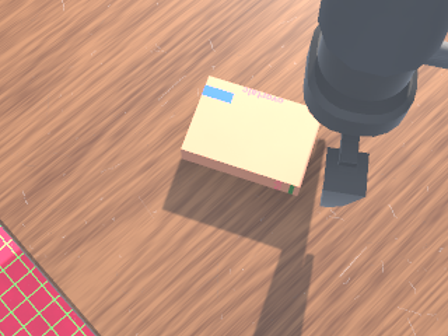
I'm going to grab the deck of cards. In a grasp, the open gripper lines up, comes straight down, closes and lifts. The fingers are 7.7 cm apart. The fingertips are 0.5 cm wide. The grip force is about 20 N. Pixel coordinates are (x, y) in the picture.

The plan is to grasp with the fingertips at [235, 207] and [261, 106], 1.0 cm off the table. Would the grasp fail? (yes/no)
yes
